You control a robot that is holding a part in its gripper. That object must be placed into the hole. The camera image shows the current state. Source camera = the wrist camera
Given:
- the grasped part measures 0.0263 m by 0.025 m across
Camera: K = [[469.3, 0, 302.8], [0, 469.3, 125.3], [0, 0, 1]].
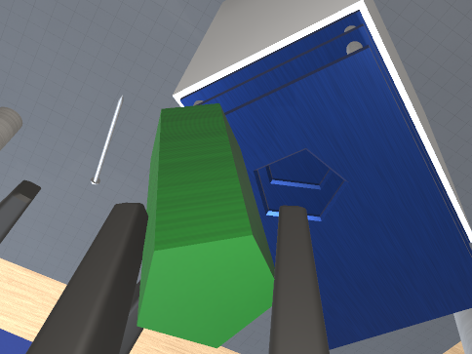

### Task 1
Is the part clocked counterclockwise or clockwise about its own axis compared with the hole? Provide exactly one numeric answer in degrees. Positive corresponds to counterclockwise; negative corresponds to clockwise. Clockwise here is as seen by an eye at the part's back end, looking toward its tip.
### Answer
-28
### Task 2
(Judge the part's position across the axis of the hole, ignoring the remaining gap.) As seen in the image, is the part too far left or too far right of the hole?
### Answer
Too far left
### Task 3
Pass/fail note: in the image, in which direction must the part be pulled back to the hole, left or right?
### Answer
Right
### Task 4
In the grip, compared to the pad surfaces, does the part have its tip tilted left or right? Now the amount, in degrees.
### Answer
15° left
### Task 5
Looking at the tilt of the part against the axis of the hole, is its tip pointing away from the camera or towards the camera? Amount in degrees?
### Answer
10° away
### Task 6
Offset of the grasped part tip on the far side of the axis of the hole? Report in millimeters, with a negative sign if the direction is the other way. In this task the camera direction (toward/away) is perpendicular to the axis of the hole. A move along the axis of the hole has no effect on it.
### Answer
-14.4
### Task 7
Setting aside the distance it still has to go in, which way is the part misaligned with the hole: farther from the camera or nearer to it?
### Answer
Nearer
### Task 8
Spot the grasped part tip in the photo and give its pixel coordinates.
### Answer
(194, 141)
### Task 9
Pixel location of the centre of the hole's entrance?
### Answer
(299, 188)
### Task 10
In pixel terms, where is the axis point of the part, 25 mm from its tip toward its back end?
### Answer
(199, 184)
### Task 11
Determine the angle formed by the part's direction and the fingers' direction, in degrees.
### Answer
26
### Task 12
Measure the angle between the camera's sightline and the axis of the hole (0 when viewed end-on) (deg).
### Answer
40
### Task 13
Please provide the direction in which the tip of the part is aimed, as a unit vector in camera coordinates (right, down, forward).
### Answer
[-0.25, -0.40, 0.88]
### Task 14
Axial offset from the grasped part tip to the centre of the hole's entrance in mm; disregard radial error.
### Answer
4.7 mm
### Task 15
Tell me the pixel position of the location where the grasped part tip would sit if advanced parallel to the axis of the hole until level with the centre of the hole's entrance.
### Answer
(198, 132)
